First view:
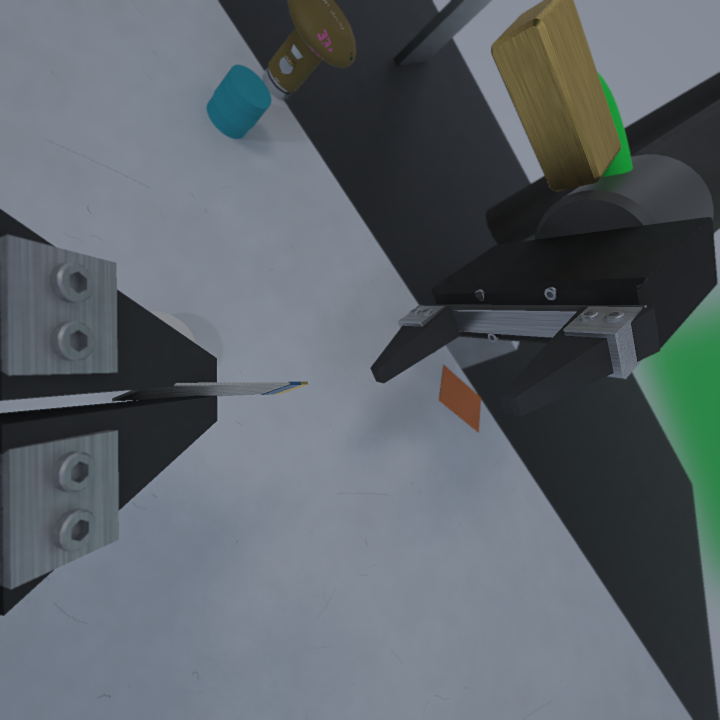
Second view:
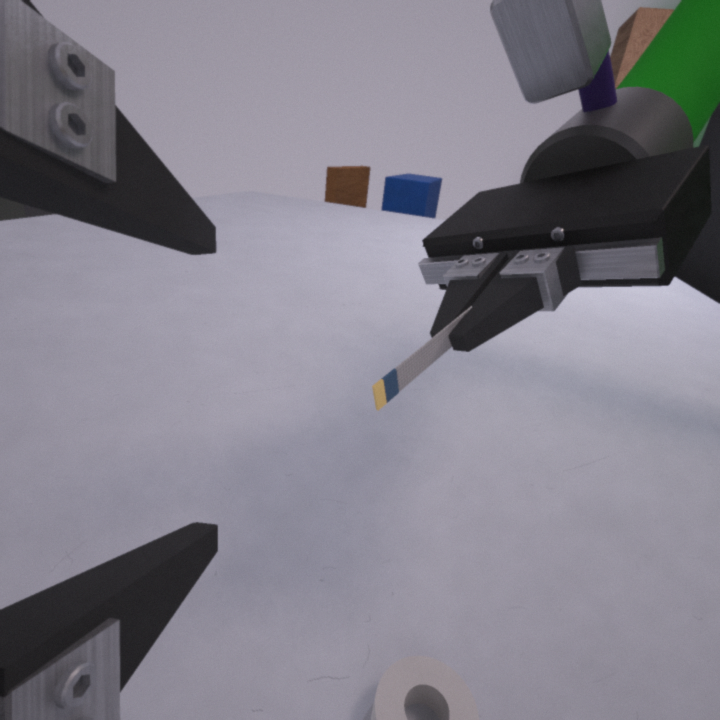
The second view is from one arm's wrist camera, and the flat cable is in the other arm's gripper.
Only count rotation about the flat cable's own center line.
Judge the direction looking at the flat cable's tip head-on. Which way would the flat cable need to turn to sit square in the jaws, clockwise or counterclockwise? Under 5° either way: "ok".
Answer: Counterclockwise

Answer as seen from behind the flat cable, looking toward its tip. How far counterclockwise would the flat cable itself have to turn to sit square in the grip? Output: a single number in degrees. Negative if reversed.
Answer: -17.7

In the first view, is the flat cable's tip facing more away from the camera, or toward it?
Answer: Away

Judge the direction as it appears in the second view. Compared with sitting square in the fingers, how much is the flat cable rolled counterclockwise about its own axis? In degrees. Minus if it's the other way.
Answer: -17.7

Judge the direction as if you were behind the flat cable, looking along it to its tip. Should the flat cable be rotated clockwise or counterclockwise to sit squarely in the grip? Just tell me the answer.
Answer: Clockwise
